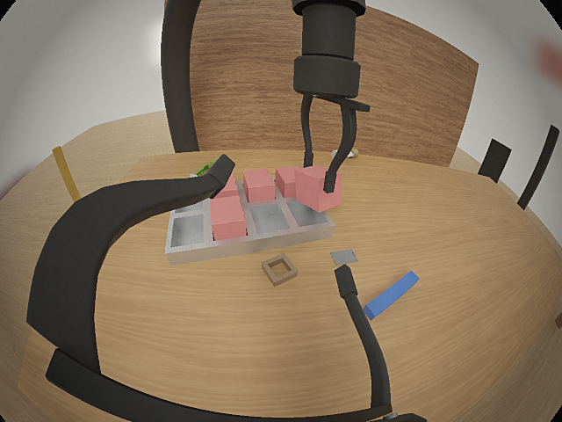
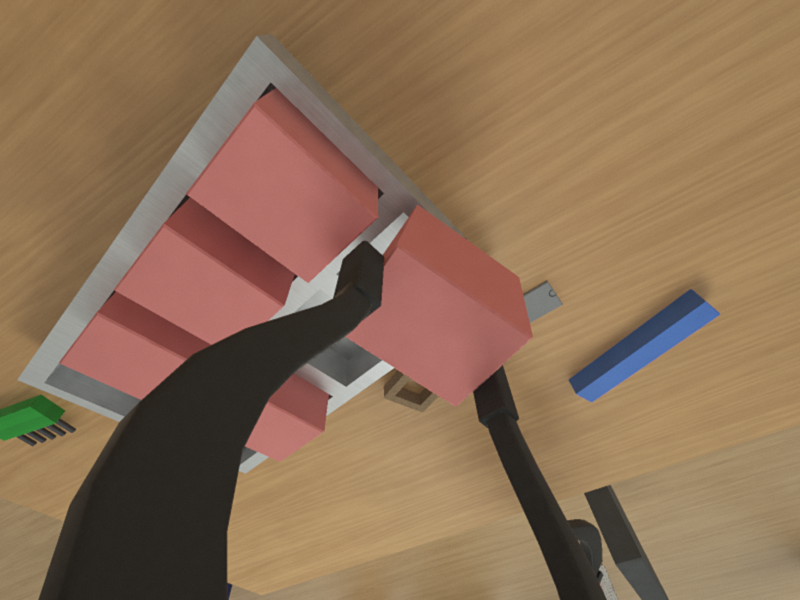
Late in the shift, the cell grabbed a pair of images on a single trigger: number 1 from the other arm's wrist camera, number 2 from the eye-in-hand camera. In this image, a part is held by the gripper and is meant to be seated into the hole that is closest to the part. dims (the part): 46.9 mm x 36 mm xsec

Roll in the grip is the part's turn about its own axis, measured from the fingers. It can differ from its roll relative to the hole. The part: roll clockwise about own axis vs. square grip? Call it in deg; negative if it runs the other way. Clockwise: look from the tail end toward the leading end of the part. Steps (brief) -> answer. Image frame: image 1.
Across its leading end, its midline runs from (307, 206) to (328, 199)
Square in the fingers, that would run from (305, 205) to (330, 200)
So it's rolled about 14° counterclockwise
So: -14
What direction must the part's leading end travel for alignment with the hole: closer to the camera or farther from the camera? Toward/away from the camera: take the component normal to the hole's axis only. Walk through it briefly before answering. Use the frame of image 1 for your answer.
Image 1: leading end at (318, 202), hole at (306, 211)
Image 2: leading end at (440, 275), hole at (410, 281)
Let g be the gap along the axis, d the offset away from image 1's camera, and s the offset to the right in image 1
s ≈ 13.1 mm
In image 1 it looks 14.2 mm out along the axis: 0.79 g + 0.61 d - 0.02 s = 14.2
In image 2 it looks -0.5 mm out along the axis: 0.55 g - 0.83 d - 0.09 s = -0.5
Solving: g = 12.5 mm, d = 7.5 mm
So: Closer
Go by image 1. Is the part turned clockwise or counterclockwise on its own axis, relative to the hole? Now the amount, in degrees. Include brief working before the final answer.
Across its leading end, its midline runs from (307, 206) to (328, 199)
Matched to the hole, that would run from (305, 205) to (330, 200)
So it's rolled about 14° counterclockwise
So: Counterclockwise, 14 deg
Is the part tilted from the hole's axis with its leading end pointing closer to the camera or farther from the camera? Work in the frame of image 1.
Closer
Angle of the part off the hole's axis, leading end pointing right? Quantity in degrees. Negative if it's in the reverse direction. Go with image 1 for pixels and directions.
11
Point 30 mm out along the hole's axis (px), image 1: (309, 192)
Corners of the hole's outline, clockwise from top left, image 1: (285, 202), (312, 198), (328, 222), (298, 227)
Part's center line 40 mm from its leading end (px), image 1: (317, 172)
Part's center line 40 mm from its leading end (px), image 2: (430, 331)
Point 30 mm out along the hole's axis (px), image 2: (416, 325)
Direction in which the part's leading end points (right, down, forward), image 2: [0.17, -0.47, 0.86]
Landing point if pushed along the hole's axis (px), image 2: (436, 259)
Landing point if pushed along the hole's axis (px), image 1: (316, 210)
